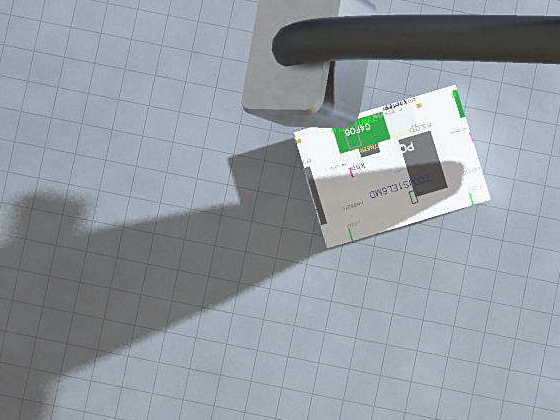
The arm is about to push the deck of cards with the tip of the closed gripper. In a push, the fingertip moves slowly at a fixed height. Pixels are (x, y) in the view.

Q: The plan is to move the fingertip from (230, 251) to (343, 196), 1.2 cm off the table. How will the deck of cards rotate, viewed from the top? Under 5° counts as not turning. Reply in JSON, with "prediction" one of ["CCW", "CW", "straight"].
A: {"prediction": "straight"}
